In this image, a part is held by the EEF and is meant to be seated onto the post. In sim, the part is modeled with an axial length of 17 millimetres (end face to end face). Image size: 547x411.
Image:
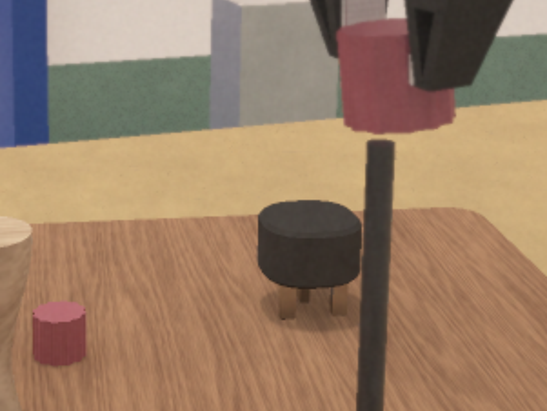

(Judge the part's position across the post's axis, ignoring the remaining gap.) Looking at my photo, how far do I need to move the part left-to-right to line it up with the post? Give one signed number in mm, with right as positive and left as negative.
-3 mm
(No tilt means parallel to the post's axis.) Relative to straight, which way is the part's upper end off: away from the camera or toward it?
Its upper end is off away from the camera.
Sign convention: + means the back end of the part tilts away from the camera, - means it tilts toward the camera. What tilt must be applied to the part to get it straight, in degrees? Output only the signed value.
-2
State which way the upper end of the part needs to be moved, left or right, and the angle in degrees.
Right, 6 degrees
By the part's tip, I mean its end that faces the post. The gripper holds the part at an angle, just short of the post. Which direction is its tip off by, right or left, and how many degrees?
Right, 6 degrees
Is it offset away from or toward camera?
Away
